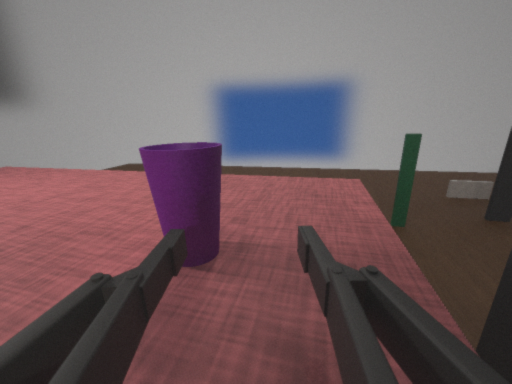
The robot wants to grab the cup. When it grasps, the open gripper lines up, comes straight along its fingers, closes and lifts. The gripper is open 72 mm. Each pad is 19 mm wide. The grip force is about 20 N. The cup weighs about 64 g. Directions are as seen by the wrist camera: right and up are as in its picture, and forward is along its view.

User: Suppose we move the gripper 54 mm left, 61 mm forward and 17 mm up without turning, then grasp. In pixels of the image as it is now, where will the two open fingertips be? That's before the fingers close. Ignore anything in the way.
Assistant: (148, 208) and (226, 206)

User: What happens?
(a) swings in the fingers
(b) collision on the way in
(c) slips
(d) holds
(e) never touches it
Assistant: d

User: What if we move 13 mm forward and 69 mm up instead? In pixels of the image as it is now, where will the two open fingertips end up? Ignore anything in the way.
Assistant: (191, 140) and (294, 137)

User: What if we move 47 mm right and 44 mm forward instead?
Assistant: (258, 230) and (344, 228)
